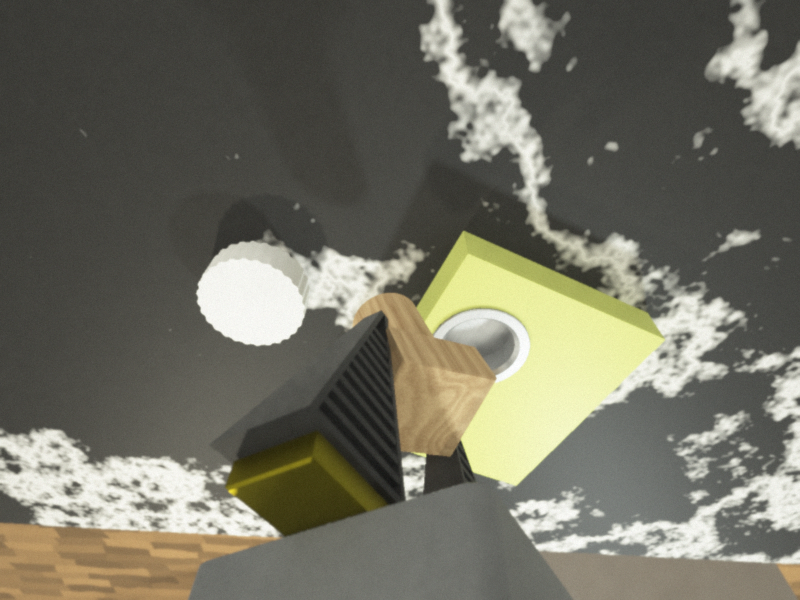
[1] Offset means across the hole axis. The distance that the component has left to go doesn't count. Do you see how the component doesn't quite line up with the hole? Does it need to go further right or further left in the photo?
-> It needs to go further right.
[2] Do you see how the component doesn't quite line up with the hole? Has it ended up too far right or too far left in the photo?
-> It's ended up too far left.
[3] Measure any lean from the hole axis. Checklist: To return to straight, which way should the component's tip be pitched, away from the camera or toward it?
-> The tip should be pitched 3° toward the camera.
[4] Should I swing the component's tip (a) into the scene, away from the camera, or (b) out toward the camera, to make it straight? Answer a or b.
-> b
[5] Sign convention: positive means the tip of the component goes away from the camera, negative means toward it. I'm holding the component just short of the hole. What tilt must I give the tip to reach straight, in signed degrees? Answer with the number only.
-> -3
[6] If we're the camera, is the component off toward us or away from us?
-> toward us
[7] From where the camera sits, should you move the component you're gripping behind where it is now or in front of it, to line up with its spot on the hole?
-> Behind
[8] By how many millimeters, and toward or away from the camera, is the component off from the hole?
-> 24.3 mm toward the camera.
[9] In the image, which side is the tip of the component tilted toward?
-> Left
